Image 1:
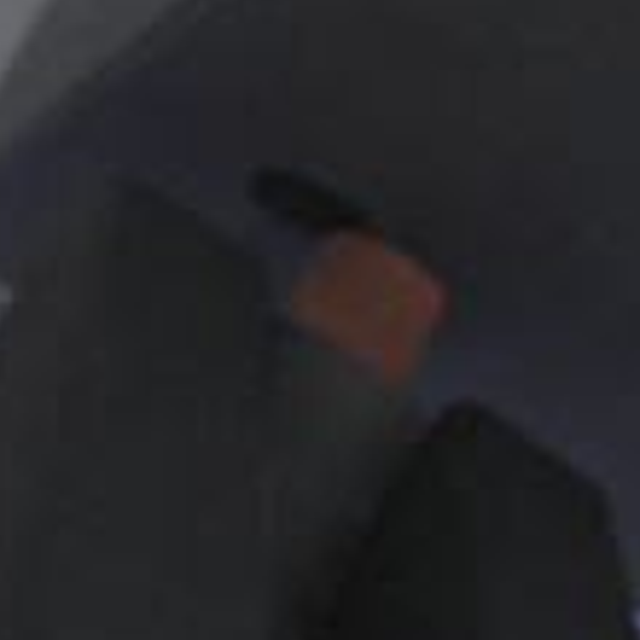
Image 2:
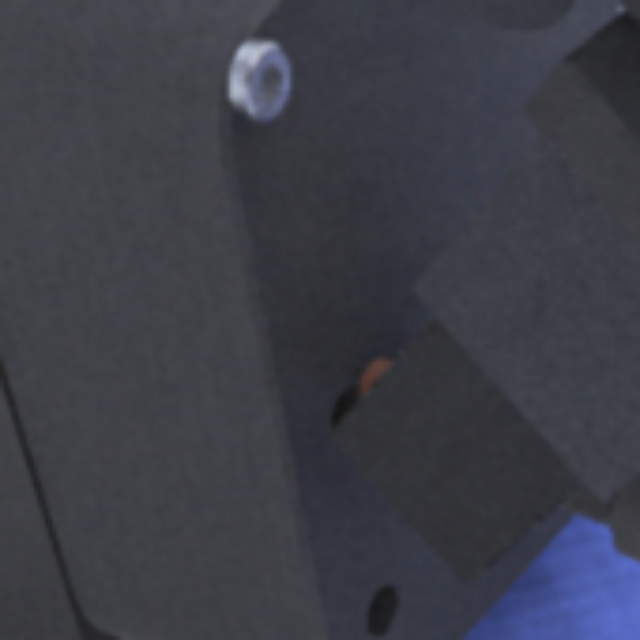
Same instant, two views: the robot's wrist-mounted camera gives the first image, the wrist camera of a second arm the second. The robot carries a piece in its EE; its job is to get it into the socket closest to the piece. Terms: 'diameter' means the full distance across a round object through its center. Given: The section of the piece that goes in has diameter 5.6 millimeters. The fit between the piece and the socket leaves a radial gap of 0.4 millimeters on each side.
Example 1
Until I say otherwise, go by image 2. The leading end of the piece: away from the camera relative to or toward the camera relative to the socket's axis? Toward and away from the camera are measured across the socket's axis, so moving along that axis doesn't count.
away
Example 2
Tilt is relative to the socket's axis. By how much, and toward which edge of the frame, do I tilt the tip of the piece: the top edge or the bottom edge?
4° toward the bottom edge
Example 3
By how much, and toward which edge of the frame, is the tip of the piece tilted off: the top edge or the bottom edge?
4° toward the top edge
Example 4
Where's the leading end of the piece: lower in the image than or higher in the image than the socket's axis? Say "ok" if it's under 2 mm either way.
higher
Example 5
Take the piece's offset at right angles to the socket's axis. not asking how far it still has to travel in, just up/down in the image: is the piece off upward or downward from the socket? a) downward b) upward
b
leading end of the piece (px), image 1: (384,268)
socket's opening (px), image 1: (311,210)
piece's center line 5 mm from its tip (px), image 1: (329,371)
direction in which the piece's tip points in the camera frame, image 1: [0.48, -0.77, 0.41]
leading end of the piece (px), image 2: (374,384)
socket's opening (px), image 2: (349,416)
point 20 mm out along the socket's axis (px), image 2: (504,468)
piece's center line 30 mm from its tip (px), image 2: (606,481)
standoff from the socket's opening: 1 mm
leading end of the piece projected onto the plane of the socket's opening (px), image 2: (363,380)
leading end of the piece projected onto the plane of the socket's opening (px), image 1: (398,240)
